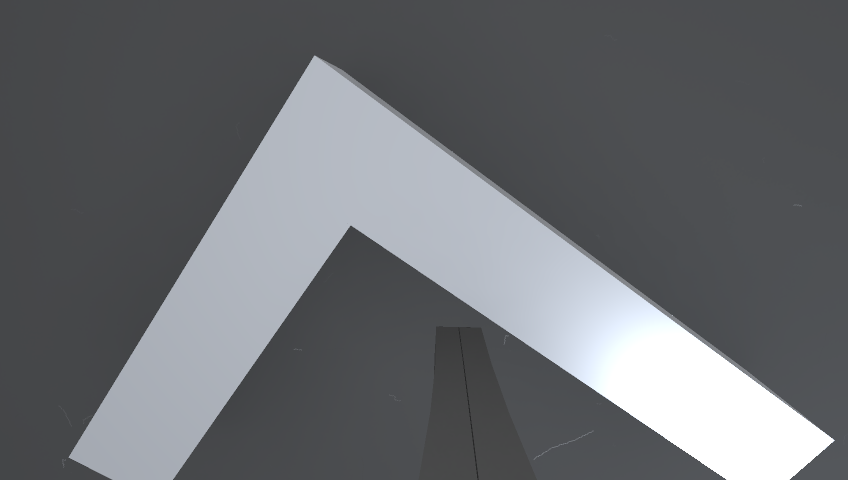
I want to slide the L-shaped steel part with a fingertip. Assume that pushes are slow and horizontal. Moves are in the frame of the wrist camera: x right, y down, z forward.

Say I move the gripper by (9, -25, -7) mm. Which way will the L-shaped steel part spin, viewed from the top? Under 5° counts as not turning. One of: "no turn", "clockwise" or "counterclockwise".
counterclockwise

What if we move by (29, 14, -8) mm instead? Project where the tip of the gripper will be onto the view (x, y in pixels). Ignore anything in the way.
(593, 412)

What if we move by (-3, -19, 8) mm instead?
(441, 257)

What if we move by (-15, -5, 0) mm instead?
(392, 316)

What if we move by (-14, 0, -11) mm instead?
(396, 350)

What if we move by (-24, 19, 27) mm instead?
(368, 383)

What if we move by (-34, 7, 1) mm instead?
(315, 366)
